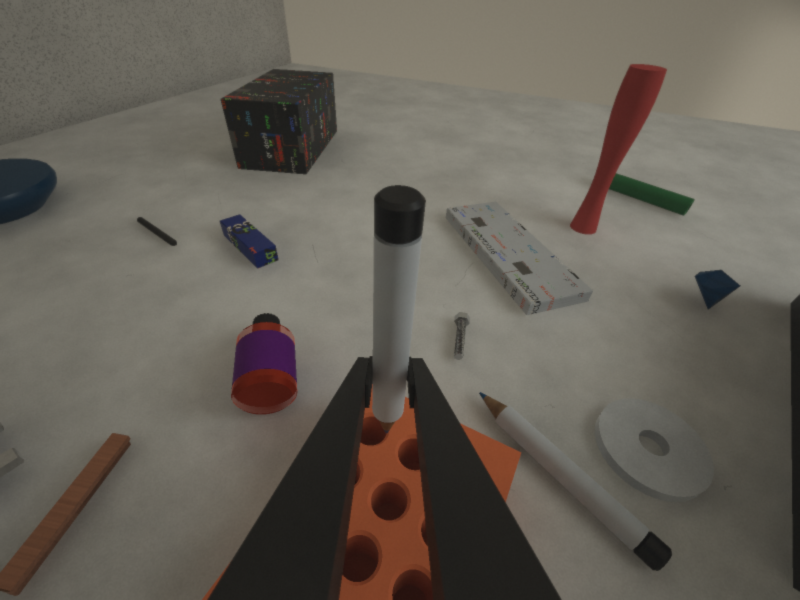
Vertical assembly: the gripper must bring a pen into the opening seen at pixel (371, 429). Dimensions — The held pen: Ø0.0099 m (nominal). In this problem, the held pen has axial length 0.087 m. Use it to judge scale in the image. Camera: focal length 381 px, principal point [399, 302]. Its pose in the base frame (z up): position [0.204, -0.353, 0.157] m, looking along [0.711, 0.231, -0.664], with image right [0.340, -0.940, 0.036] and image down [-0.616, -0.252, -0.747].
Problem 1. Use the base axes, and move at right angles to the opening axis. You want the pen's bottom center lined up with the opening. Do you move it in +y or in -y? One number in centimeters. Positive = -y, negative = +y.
-0.89
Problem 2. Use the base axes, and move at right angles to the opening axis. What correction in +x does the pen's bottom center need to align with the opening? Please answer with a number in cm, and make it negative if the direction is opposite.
0.69
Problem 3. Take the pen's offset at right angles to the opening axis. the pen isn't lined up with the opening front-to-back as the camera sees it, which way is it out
forward, toward the camera
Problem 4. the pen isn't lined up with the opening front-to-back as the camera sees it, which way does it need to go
back, away from the camera
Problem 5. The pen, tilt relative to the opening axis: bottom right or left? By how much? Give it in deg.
Left, 1°
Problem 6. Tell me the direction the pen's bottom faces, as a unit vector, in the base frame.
[-0.01, 0.02, -1.00]
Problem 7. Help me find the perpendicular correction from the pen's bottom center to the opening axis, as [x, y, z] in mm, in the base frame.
[6.9, 8.9, 0.0]
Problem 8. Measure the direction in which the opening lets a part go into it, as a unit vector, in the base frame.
[0.00, 0.00, -1.00]
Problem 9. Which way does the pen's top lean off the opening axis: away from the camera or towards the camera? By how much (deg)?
0°
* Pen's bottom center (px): [386, 432]
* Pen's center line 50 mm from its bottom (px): [392, 329]
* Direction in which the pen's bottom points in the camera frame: [-0.05, 0.75, 0.66]
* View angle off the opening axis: 30°
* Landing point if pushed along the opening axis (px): [386, 453]
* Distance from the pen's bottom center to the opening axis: 1.13 cm
